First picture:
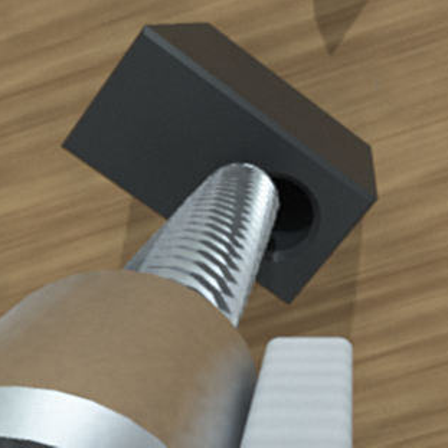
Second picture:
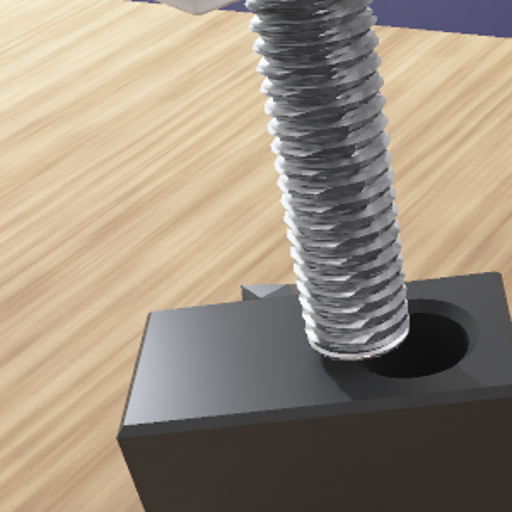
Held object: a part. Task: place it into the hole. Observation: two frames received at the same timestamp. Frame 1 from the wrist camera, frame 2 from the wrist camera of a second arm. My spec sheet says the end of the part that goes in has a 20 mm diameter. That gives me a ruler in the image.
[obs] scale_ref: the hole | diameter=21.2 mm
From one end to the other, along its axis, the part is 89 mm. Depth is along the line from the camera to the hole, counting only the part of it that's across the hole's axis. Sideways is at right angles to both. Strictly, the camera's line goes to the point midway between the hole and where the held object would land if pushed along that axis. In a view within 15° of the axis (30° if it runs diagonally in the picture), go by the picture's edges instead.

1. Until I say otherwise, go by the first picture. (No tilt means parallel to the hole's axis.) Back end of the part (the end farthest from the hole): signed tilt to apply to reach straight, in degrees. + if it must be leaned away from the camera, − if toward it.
4°
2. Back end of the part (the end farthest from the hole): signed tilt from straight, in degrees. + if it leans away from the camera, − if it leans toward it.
-4°
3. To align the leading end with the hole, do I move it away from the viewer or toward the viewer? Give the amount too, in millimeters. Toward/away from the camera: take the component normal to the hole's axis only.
Away, 1.7 mm
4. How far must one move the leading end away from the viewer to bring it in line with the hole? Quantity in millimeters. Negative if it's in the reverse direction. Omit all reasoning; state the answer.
1.7
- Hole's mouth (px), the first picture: (273, 217)
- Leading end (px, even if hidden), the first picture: (240, 199)
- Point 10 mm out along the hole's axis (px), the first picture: (266, 235)
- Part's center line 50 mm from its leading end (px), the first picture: (177, 305)
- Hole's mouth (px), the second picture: (412, 336)
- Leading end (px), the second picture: (359, 334)
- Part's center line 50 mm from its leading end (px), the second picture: (319, 65)
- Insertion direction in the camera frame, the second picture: [0.14, 0.73, 0.67]
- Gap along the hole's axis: 1.9 mm
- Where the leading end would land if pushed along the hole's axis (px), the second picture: (360, 343)
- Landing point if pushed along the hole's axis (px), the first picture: (242, 196)
